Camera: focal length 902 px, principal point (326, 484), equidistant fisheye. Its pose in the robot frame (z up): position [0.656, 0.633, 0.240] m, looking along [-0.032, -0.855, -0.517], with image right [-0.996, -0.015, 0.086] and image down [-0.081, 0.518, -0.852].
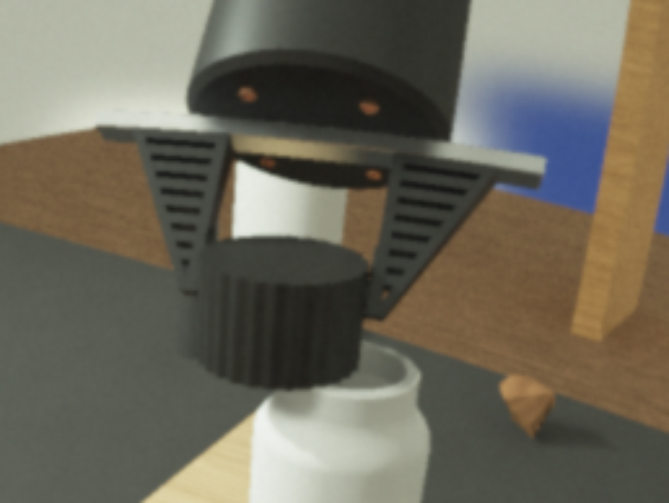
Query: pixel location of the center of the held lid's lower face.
(277, 355)
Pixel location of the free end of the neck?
(349, 365)
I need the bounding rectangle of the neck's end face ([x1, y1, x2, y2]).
[281, 339, 416, 394]
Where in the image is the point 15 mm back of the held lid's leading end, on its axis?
(280, 306)
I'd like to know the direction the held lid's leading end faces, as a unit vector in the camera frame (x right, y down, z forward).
[-0.09, 0.85, 0.52]
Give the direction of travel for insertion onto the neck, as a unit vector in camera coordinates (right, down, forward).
[-0.09, 0.85, 0.52]
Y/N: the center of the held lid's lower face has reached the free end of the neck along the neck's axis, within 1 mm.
yes
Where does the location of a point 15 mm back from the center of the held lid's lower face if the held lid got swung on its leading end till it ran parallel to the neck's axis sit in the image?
(280, 306)
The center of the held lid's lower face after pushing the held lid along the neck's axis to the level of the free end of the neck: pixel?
(277, 356)
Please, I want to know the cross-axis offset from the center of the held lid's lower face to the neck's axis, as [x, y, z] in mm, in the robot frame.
[-20.5, 2.0, 0.0]
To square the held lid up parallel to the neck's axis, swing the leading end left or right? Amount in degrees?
0°
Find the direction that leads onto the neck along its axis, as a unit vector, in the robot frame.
[0.00, 0.00, -1.00]
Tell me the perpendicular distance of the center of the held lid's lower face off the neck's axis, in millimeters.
20.6
